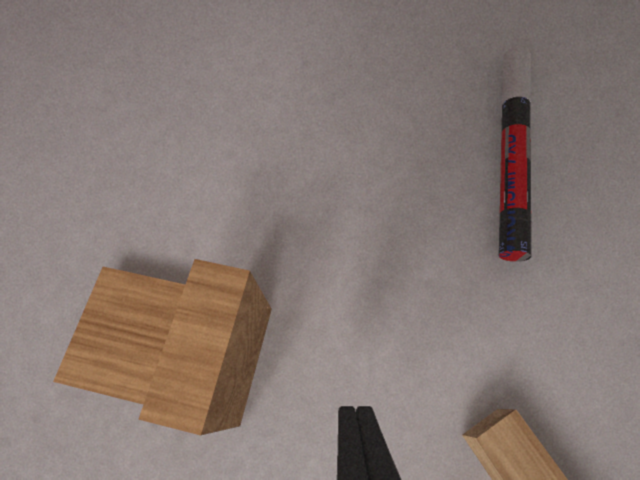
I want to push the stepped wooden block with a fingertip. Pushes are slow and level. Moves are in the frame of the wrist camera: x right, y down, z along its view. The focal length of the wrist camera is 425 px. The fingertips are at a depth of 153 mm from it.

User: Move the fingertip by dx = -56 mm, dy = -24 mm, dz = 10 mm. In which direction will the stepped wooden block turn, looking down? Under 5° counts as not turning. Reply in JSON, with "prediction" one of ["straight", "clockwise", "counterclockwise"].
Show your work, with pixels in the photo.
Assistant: The push goes from (355, 425) to (206, 352).
In the photo, it goes mostly left.
The center of mass is at (190, 346). Projected to the push's height, it's at (164, 335).
The push's line passes through the center of mass.
Pushing left, through the center of mass, slides it with almost no turn.
Answer: {"prediction": "straight"}

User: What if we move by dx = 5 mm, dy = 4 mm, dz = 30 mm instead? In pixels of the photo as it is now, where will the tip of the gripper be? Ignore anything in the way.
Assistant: (360, 404)

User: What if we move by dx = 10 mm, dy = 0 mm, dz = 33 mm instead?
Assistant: (371, 393)

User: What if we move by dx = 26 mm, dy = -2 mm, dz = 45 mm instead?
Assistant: (403, 378)
